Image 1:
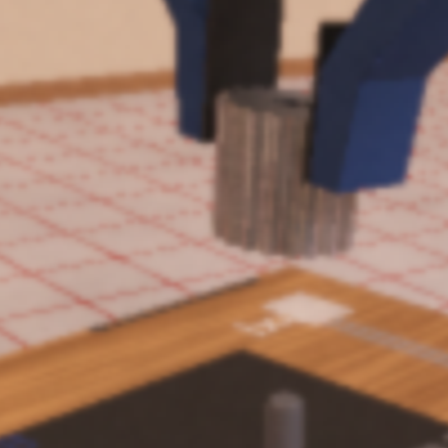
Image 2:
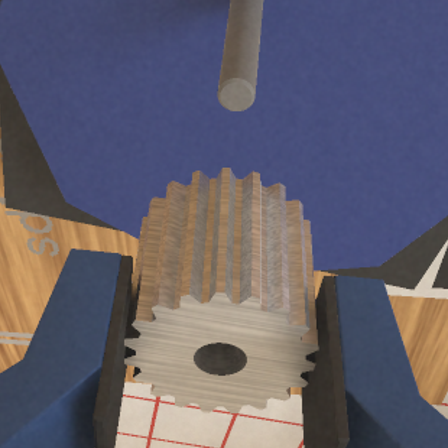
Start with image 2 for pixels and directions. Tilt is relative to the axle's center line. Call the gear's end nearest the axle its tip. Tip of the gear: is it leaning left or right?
Left.
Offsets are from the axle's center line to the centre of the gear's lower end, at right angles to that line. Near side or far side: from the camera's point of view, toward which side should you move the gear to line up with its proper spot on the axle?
Near side
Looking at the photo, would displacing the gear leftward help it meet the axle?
Yes
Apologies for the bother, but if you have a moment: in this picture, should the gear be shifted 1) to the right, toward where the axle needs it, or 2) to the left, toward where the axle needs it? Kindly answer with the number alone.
2
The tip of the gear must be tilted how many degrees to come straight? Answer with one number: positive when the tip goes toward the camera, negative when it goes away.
+3°
